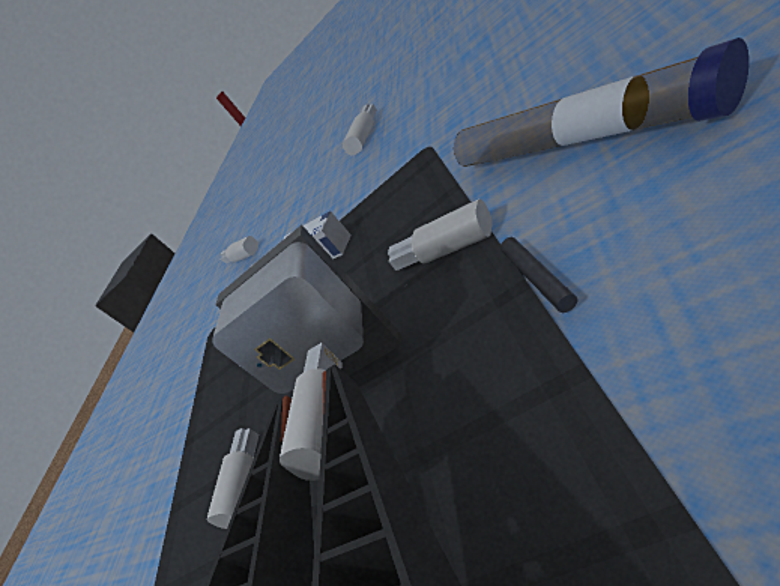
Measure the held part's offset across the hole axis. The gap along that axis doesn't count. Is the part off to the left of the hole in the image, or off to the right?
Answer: It's off to the right.
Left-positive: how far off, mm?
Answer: -18.9 mm
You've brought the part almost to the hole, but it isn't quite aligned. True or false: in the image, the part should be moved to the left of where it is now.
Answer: True
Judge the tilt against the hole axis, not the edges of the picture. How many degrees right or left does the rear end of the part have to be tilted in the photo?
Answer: 5° right.
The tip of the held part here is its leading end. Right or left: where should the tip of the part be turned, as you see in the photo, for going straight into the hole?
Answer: left
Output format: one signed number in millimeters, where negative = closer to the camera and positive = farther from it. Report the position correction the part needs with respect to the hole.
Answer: 8.7
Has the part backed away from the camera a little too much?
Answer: No
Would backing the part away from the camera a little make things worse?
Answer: No
